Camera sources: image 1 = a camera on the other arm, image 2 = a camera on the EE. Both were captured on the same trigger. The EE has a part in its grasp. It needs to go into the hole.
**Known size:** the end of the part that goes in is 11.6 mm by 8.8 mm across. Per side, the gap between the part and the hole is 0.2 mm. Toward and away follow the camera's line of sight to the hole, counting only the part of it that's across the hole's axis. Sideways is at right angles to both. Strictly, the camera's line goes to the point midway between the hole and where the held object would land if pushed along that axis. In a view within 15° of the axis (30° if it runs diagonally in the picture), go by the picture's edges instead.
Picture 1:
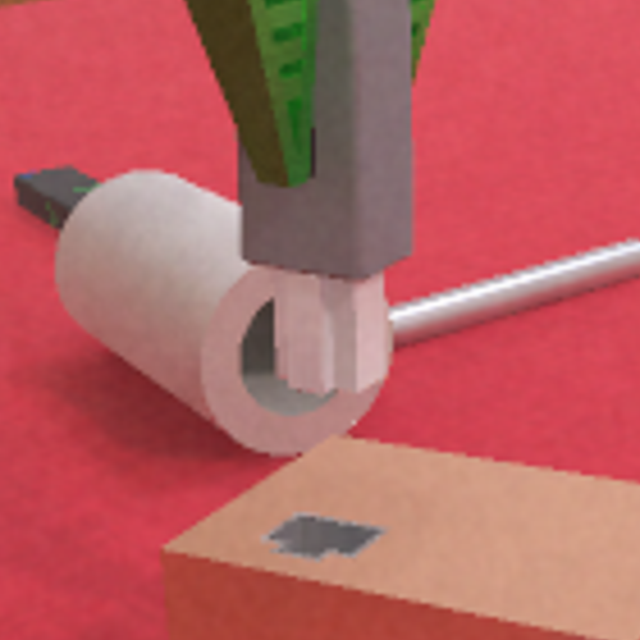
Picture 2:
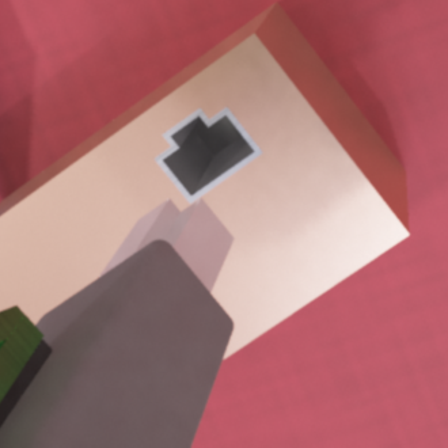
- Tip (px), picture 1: (331, 377)
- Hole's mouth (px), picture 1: (324, 534)
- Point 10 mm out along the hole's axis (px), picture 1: (318, 457)
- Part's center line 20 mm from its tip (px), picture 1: (327, 218)
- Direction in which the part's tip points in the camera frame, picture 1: [0.01, 0.98, 0.21]
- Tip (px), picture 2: (182, 241)
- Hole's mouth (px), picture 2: (208, 155)
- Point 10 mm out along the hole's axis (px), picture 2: (191, 185)
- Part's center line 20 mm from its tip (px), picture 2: (119, 354)
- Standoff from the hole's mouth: 19 mm
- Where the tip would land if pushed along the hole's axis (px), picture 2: (217, 174)
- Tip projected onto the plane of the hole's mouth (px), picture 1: (343, 525)
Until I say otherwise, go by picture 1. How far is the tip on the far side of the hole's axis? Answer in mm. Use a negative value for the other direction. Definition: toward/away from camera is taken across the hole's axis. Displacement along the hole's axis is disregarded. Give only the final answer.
+2
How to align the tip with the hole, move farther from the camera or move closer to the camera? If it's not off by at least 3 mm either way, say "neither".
neither
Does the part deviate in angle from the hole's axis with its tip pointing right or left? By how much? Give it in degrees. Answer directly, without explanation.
3° left
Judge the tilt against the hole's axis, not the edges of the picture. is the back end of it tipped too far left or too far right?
right
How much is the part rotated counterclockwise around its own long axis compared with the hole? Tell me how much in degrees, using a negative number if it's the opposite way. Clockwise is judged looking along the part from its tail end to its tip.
0
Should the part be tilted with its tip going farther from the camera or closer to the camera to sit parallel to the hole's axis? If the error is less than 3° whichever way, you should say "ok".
ok
